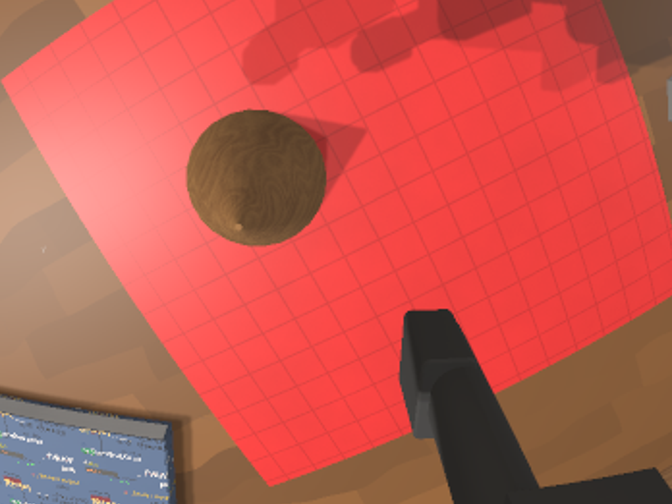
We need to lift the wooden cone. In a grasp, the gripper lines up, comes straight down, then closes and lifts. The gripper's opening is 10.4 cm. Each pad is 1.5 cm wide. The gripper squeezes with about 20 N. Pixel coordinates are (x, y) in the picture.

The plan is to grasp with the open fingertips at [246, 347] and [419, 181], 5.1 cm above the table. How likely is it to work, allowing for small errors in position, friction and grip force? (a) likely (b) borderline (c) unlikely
c
